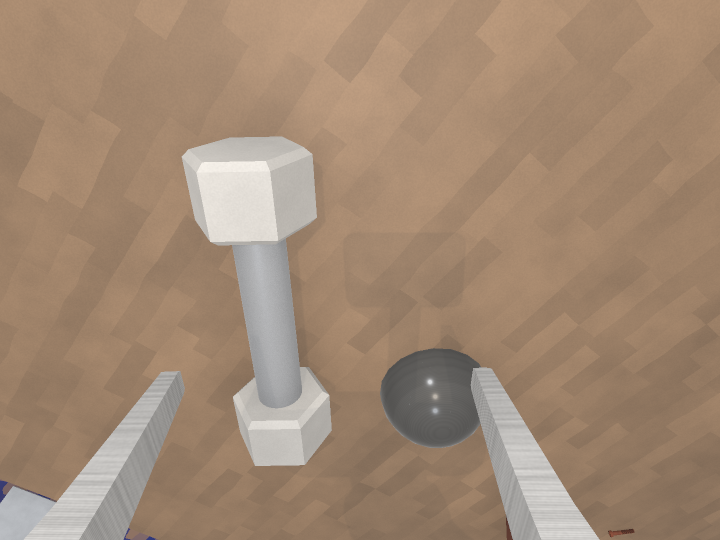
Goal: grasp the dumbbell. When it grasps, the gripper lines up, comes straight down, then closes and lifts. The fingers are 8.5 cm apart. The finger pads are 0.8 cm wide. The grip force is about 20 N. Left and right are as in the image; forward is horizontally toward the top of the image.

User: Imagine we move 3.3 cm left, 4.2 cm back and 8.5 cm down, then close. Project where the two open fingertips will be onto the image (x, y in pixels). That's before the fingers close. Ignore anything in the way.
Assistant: (190, 325) and (358, 323)

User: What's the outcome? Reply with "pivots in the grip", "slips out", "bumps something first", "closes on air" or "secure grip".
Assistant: secure grip
